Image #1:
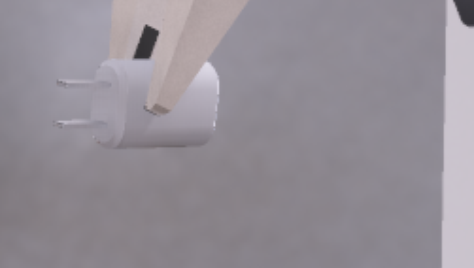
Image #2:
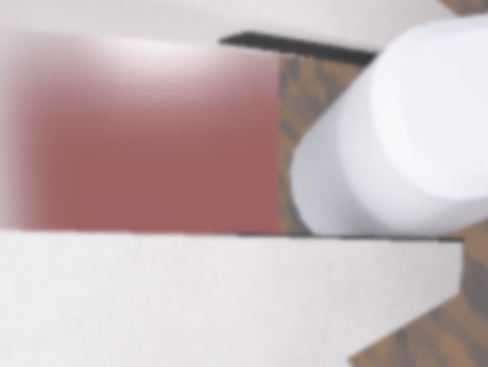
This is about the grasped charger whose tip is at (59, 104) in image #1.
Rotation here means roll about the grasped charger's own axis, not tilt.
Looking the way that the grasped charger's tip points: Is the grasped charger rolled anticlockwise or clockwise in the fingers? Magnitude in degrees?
Anticlockwise, 13 degrees
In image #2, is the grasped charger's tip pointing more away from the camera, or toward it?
Away
